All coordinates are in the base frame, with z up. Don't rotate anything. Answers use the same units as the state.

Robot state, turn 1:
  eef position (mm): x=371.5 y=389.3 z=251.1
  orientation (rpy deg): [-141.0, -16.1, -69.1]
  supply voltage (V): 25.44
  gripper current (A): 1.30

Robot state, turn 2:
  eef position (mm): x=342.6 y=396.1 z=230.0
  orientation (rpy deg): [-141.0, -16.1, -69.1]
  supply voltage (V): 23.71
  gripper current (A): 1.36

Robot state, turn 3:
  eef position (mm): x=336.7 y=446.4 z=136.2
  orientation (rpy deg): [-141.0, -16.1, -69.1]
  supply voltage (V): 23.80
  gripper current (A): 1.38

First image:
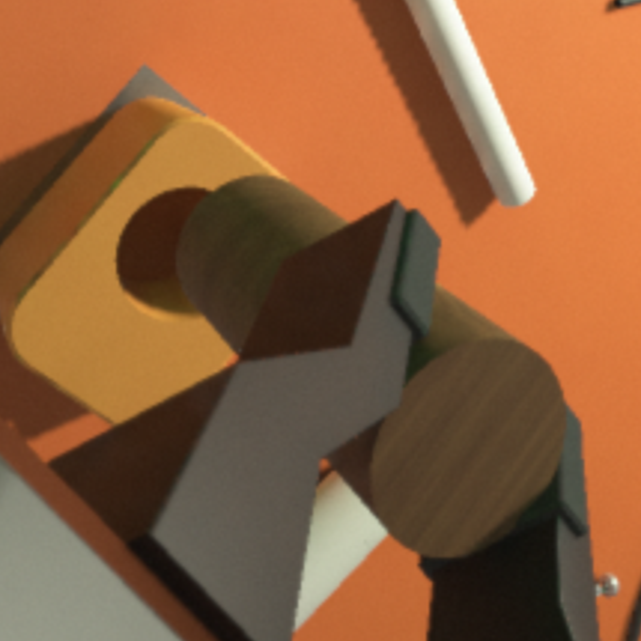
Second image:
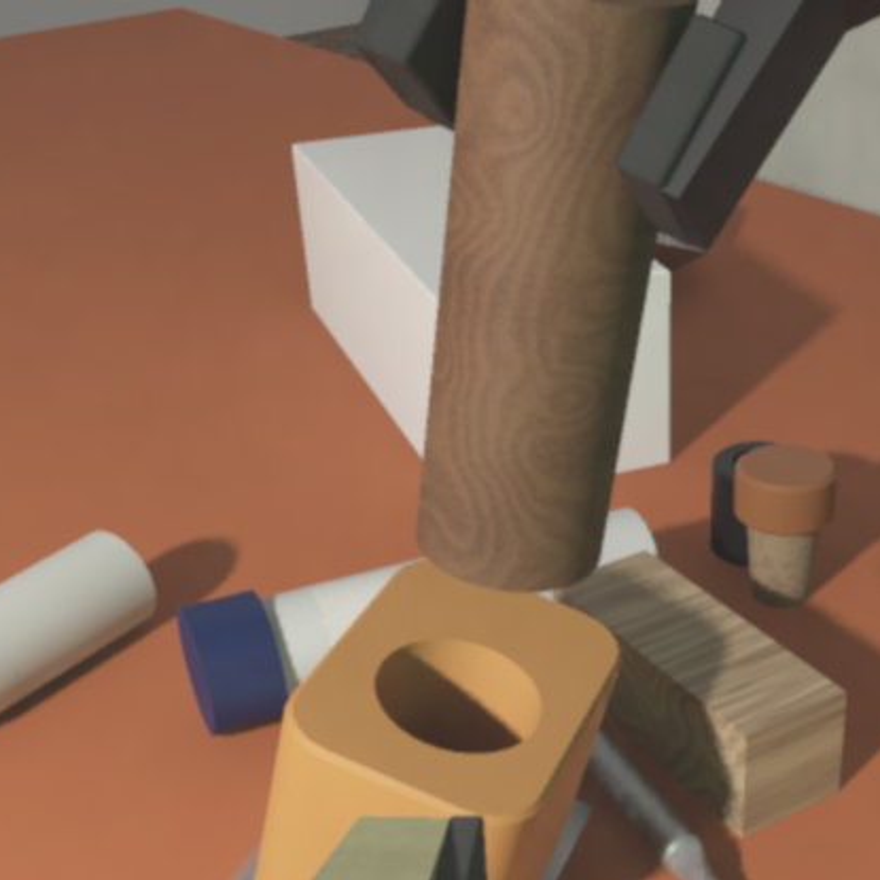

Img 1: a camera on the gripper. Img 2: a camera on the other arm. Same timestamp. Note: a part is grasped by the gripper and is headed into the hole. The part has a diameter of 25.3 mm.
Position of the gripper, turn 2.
x=342.6 y=396.1 z=230.0
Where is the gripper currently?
x=336.7 y=446.4 z=136.2
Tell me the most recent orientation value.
[-141.0, -16.1, -69.1]
